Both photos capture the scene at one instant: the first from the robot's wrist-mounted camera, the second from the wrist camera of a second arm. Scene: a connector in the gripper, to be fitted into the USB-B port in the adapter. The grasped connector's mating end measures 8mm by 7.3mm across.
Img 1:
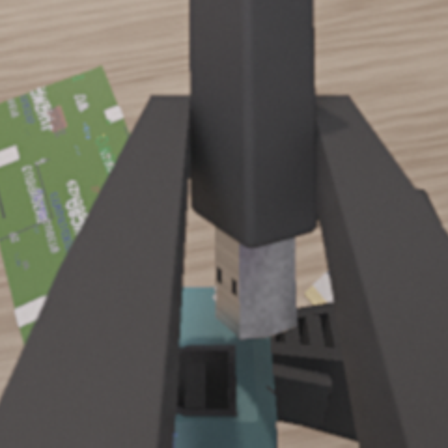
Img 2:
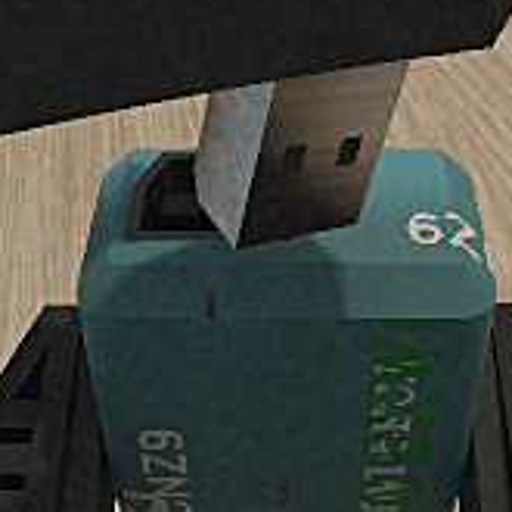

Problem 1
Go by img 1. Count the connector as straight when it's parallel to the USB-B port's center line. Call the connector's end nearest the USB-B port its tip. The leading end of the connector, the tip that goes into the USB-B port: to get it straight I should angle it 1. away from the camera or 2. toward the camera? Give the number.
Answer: 1

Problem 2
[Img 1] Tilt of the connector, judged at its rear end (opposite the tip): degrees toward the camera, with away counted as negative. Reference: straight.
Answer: -12°

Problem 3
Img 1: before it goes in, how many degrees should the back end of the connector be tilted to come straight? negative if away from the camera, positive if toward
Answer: +12°

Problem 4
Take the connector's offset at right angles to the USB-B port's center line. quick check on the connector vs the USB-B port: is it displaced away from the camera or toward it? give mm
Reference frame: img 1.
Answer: away from the camera, 3.7 mm

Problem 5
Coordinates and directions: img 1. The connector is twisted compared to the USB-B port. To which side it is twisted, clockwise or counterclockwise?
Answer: Counterclockwise

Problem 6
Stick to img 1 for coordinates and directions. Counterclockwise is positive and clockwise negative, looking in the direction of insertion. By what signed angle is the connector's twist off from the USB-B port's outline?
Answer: +31°

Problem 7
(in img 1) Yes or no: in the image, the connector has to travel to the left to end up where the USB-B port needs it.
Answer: Yes

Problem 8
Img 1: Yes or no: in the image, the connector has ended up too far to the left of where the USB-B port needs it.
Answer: No

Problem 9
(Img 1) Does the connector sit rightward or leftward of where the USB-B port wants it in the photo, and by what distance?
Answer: Rightward, 7.0 mm
